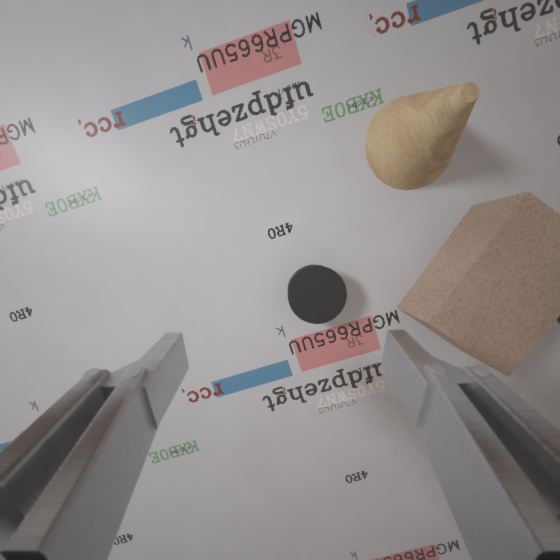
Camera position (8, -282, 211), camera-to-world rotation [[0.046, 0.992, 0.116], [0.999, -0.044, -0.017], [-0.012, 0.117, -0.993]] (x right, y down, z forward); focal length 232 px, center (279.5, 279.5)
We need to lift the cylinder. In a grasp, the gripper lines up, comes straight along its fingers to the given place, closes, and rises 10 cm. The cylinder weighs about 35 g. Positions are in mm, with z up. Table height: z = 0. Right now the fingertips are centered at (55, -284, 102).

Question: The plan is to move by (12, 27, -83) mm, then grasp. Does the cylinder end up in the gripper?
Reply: No.

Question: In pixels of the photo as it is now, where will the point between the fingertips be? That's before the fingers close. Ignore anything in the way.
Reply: (315, 321)

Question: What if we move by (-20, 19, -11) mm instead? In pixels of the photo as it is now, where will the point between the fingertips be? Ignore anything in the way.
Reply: (319, 302)

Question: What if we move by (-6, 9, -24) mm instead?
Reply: (299, 323)
